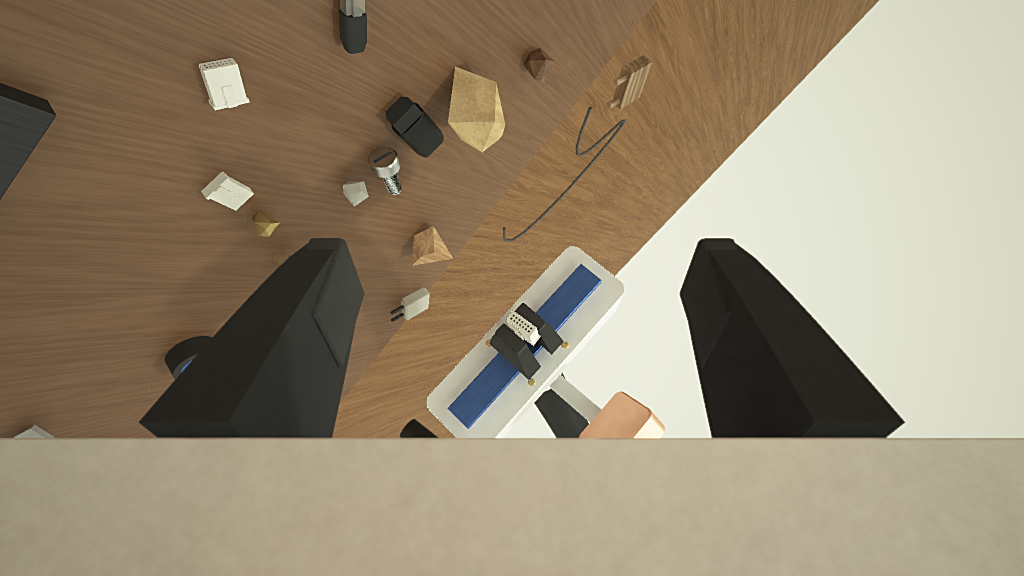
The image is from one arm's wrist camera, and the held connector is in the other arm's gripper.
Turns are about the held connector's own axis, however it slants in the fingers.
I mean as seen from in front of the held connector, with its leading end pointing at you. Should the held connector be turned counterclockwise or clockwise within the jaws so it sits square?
Clockwise
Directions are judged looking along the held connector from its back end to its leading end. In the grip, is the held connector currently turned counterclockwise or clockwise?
Clockwise
